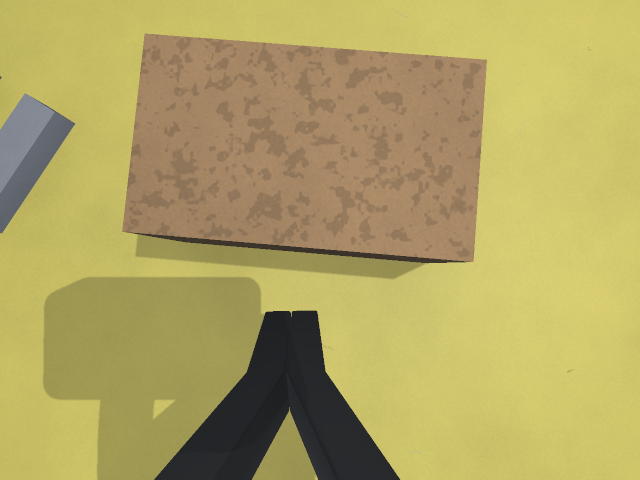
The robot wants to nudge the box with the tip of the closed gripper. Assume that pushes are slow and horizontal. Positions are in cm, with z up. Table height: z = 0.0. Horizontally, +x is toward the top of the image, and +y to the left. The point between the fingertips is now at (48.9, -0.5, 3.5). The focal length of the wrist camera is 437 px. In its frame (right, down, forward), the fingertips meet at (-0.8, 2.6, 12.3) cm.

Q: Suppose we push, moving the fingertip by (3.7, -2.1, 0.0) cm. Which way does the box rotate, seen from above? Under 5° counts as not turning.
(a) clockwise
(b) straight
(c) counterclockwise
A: c
